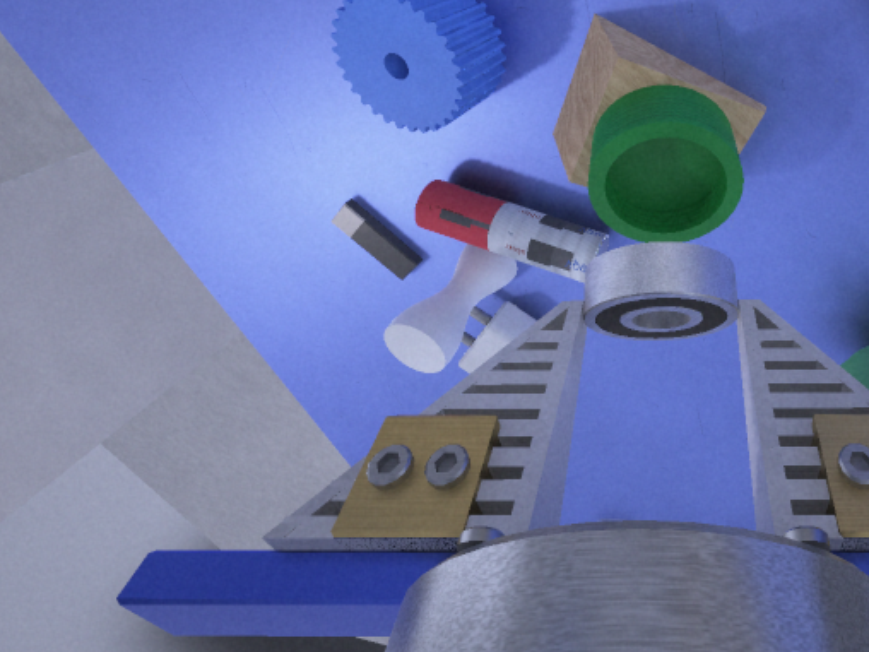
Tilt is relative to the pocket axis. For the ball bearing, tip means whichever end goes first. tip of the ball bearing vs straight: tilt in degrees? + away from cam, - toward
-20.0°
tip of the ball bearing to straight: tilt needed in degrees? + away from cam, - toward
+20.0°
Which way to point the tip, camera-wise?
Away from the camera.
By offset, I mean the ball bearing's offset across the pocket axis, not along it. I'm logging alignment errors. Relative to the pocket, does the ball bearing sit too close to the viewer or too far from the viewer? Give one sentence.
It sits too close to the viewer.
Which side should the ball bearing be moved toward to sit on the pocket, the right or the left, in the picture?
right
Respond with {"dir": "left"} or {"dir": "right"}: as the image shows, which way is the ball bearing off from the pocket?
{"dir": "left"}
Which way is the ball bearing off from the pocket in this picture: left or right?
left
